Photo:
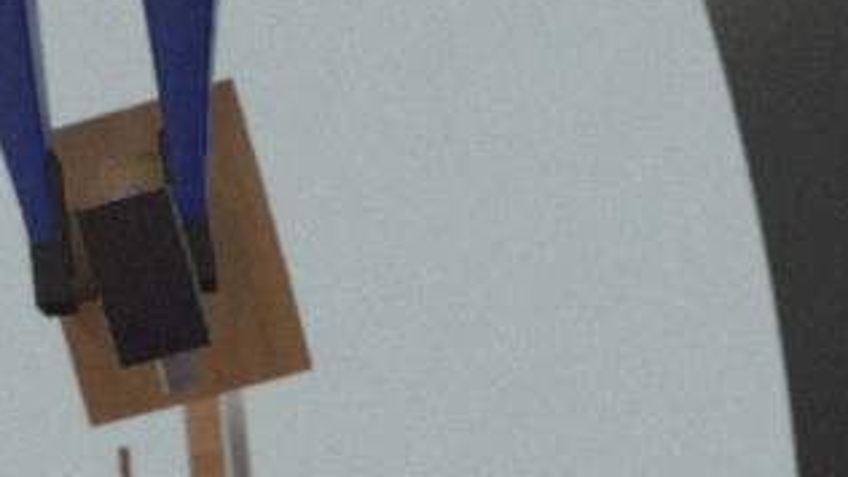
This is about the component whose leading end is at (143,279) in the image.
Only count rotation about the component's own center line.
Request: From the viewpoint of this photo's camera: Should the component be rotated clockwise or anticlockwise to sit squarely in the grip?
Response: clockwise
